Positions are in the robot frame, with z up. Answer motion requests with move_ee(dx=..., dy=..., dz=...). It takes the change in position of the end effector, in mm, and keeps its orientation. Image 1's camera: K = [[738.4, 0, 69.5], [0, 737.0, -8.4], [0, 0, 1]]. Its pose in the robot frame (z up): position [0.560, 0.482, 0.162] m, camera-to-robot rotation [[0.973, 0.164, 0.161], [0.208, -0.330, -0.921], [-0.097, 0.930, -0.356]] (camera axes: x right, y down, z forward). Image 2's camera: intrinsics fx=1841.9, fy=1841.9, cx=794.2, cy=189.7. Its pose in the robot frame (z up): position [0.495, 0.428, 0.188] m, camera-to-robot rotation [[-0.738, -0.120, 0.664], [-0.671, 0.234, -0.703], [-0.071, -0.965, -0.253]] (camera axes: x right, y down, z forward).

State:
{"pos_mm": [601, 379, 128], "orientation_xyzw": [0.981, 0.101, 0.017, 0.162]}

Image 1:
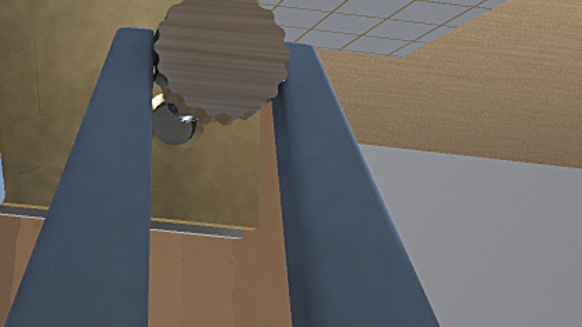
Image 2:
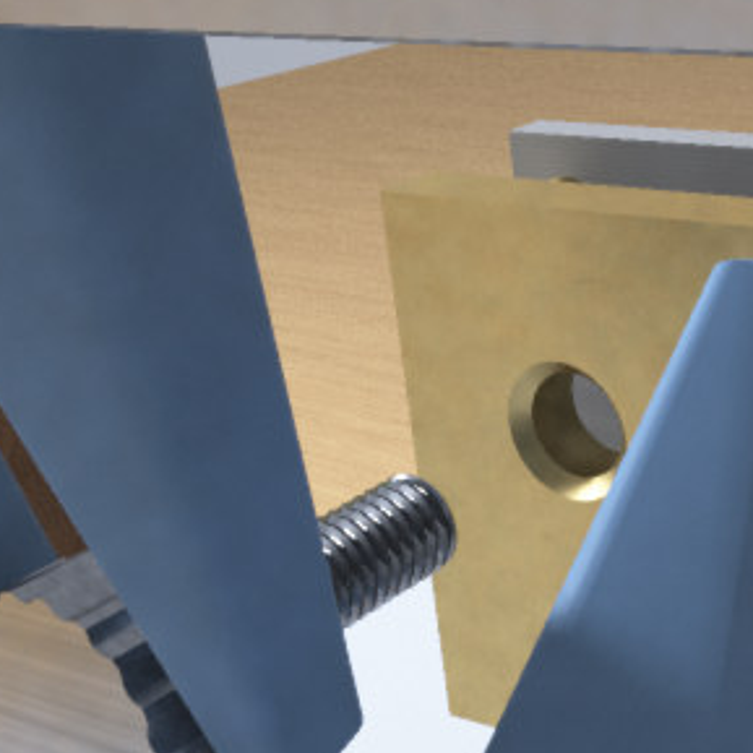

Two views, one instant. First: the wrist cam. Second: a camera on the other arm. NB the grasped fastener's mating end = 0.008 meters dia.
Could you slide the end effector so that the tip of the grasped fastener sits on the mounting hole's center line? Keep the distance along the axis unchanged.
move_ee(dx=0, dy=0, dz=0)
